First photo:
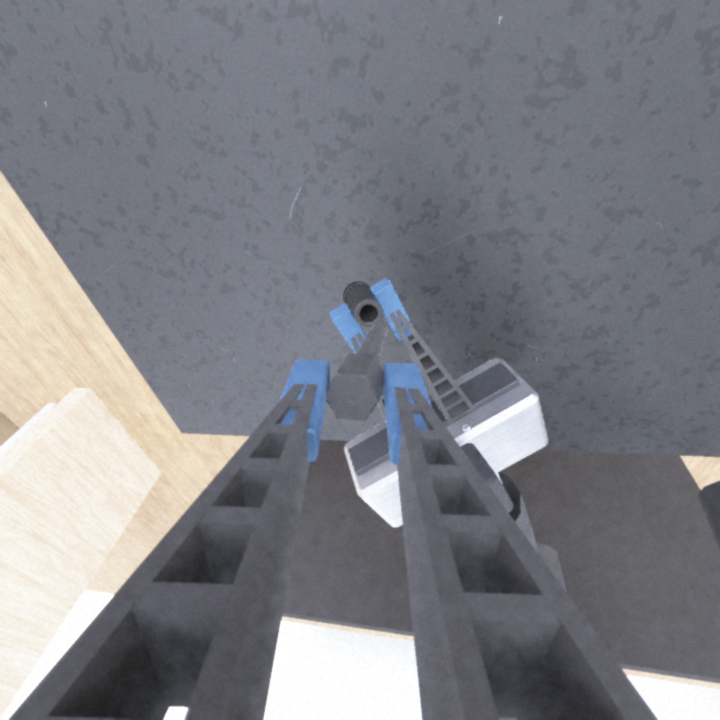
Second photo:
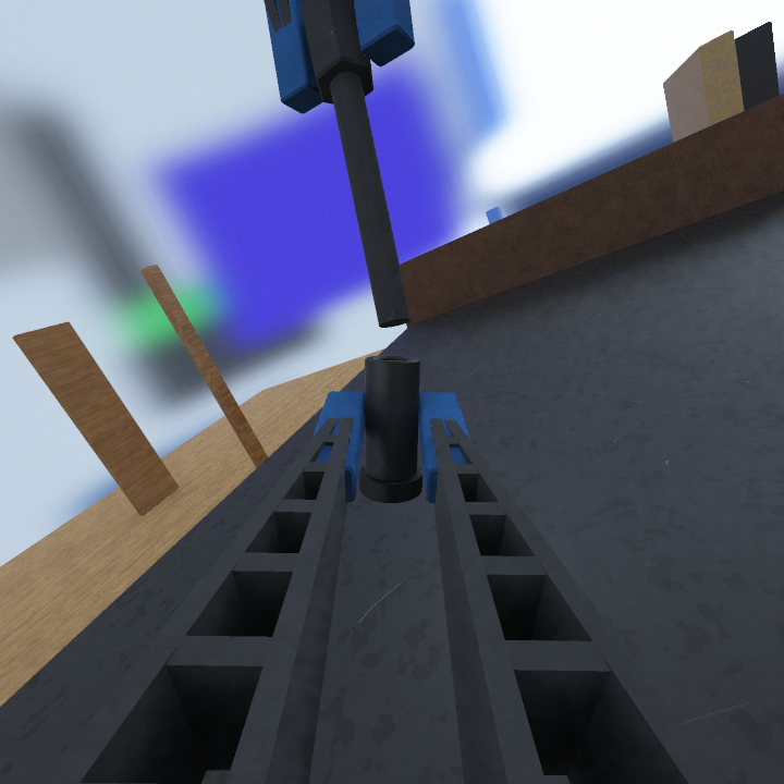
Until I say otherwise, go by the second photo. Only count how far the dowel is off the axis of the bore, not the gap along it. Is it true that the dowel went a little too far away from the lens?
No

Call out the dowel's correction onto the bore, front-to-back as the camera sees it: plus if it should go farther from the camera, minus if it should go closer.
+5.9 mm

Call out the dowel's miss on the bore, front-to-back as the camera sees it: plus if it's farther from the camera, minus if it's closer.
-5.9 mm

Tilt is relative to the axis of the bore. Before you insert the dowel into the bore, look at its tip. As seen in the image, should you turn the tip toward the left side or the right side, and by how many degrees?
The left side, 12 degrees

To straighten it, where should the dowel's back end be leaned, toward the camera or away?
It should be leaned toward the camera.
